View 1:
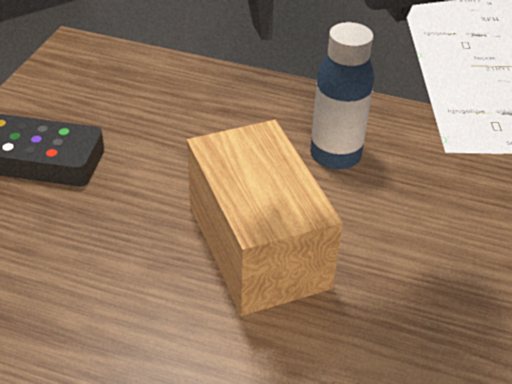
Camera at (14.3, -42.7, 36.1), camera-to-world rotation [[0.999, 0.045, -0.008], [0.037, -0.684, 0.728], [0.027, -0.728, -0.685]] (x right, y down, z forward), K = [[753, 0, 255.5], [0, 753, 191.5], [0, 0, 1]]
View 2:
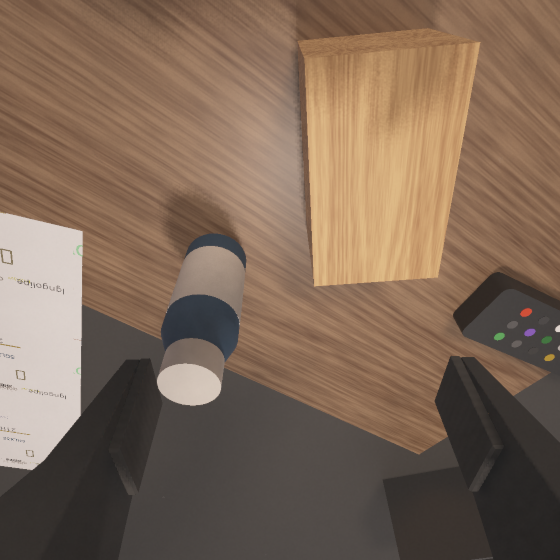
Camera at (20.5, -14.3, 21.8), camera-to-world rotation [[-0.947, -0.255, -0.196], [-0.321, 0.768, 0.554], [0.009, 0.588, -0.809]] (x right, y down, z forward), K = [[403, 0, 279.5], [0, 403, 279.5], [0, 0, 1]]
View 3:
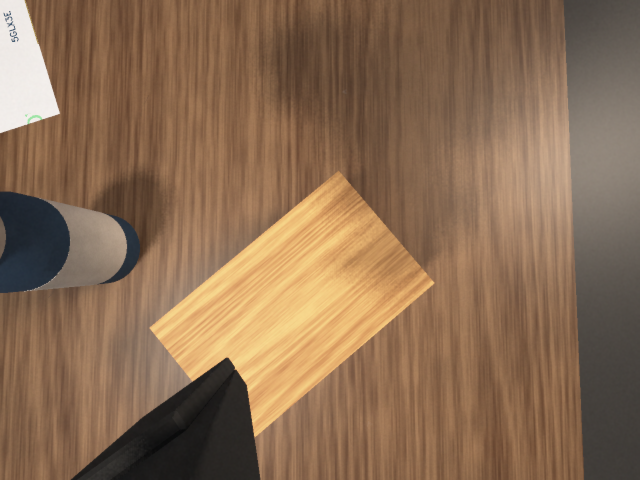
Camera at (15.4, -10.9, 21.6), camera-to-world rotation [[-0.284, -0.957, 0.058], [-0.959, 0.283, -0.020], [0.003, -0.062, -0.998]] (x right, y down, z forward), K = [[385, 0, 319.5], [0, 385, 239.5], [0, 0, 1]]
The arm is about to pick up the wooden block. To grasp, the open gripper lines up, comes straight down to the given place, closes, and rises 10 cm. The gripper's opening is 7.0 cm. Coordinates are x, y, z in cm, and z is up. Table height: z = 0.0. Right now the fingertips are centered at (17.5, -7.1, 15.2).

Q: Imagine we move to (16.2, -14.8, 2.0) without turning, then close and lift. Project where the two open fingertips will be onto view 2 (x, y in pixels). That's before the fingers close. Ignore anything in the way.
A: (293, 15) and (463, 15)

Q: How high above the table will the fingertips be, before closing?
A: 2.0 cm

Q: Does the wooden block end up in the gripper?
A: Yes.

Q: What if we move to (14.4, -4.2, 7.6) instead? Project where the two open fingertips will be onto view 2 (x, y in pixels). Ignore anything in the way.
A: (255, 303) and (409, 302)

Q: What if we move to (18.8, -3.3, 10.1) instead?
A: (138, 332) and (316, 331)
